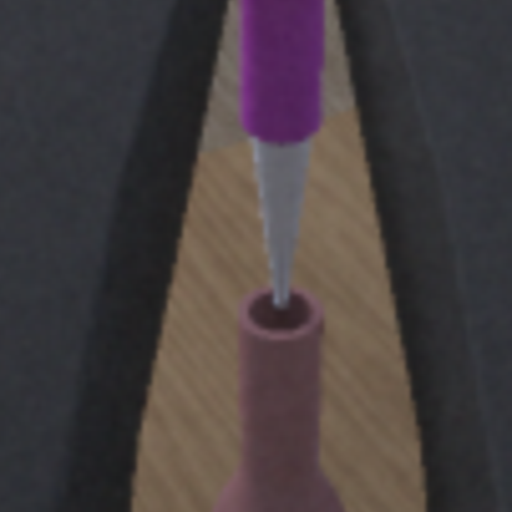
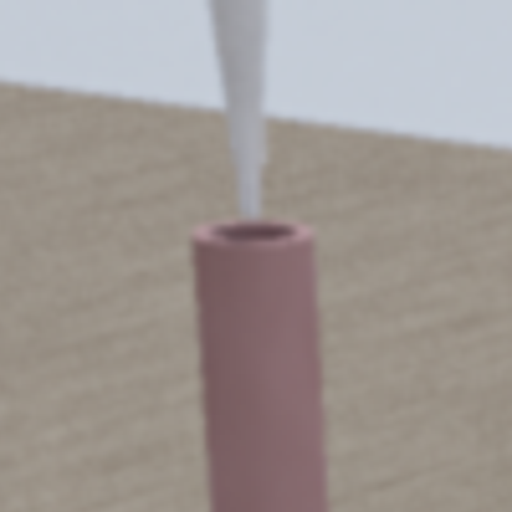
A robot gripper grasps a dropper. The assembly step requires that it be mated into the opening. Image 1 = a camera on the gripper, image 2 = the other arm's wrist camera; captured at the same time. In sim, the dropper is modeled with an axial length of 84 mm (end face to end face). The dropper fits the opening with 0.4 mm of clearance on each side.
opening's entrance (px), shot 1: [280, 311]
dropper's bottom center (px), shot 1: [280, 304]
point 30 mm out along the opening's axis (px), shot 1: [282, 118]
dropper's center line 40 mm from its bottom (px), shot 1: [282, 35]
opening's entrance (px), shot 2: [252, 231]
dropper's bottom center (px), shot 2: [251, 217]
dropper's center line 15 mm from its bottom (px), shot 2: [240, 35]
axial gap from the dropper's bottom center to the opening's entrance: 1 mm
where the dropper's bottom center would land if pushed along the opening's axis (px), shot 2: [252, 232]
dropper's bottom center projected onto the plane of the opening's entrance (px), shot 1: [280, 311]
